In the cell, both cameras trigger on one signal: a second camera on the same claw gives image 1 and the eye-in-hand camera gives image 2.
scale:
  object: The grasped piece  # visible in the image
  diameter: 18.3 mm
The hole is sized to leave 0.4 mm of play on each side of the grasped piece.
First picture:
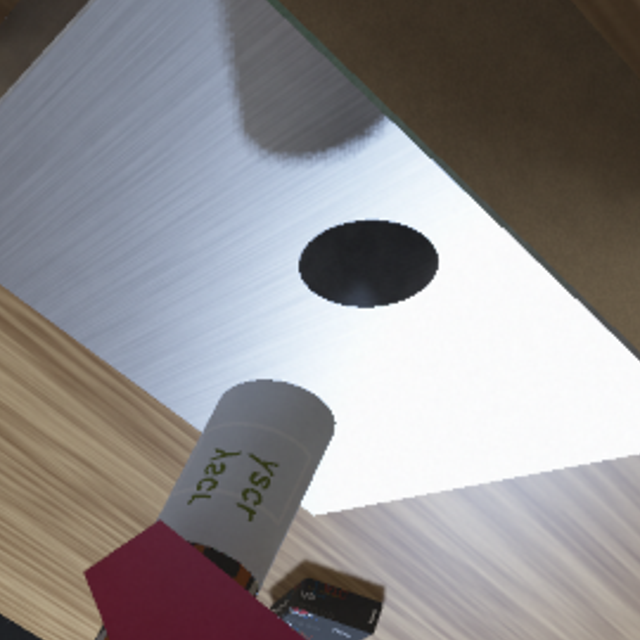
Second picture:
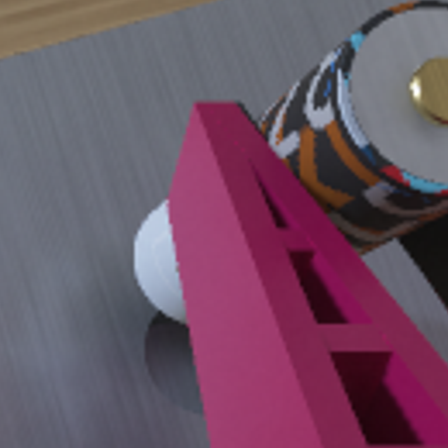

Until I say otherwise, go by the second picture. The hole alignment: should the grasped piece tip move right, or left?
right

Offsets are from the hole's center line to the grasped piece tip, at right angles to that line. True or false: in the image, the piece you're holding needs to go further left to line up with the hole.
False

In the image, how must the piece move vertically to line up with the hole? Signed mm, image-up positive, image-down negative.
-9.3 mm

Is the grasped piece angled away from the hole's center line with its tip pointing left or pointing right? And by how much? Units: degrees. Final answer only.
left, 7°
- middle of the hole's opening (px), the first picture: x=365, y=266
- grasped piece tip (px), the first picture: x=275, y=417
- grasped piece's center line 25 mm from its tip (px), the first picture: x=214, y=539
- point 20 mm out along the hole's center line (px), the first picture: x=325, y=373
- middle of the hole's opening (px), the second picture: x=208, y=352
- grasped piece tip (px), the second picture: x=199, y=261
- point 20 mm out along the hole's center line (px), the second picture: x=240, y=331
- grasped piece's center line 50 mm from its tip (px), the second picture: x=365, y=147
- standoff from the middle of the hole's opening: 22.8 mm
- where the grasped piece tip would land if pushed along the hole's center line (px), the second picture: x=168, y=293
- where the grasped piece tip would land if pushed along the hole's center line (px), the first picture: x=319, y=302

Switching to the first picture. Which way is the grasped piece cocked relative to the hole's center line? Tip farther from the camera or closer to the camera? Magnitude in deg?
farther, 5°
